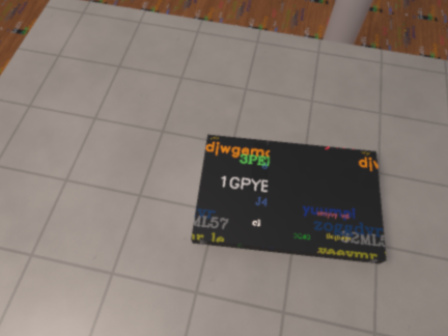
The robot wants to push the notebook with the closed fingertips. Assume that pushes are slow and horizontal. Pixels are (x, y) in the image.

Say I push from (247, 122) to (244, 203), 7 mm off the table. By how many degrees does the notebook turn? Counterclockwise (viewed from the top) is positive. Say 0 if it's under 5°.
30
